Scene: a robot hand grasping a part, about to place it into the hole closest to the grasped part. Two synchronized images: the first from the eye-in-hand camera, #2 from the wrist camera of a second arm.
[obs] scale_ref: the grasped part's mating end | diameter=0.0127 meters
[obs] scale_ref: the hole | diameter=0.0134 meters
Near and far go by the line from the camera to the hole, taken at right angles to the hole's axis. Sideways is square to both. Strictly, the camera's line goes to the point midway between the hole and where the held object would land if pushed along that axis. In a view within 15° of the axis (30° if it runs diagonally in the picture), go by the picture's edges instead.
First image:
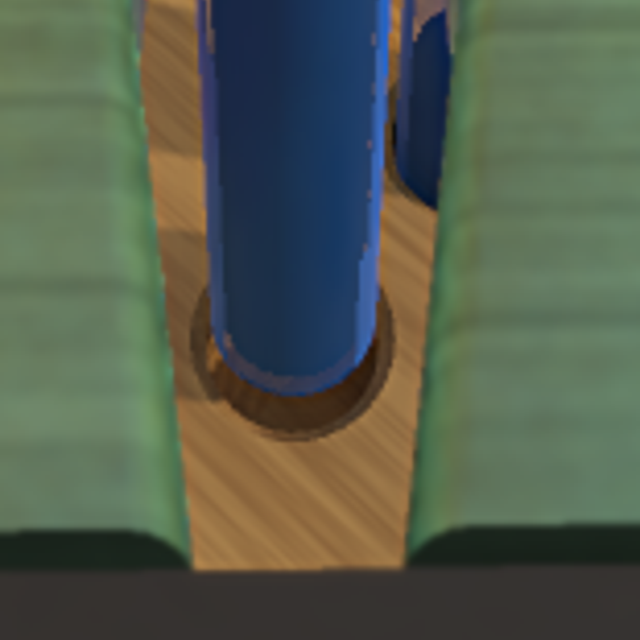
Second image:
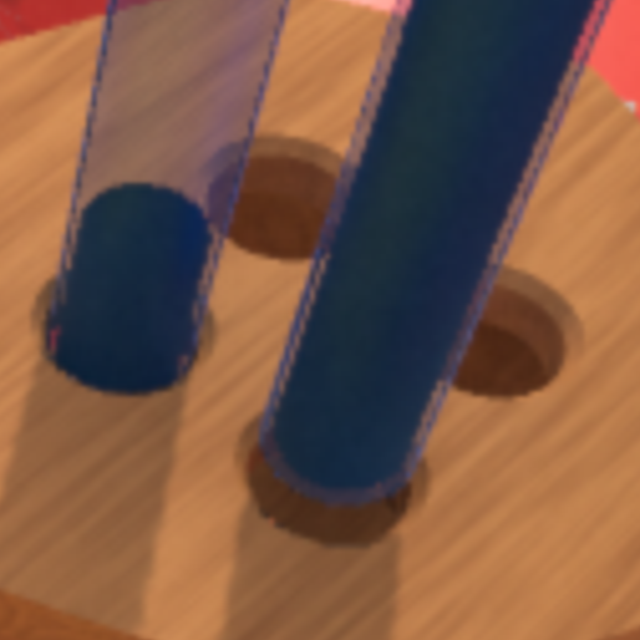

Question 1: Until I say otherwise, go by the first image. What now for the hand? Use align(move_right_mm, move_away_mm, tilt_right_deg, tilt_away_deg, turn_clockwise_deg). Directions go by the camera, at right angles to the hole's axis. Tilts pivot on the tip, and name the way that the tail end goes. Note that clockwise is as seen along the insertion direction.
align(0.0, -0.3, 0, 0, 0)
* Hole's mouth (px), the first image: (292, 335)
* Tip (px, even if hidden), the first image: (293, 317)
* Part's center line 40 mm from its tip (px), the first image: (293, 29)
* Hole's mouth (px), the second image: (331, 469)
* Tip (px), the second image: (335, 450)
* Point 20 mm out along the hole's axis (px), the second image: (397, 294)
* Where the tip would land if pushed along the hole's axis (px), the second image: (328, 469)
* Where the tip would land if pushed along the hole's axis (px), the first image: (293, 331)
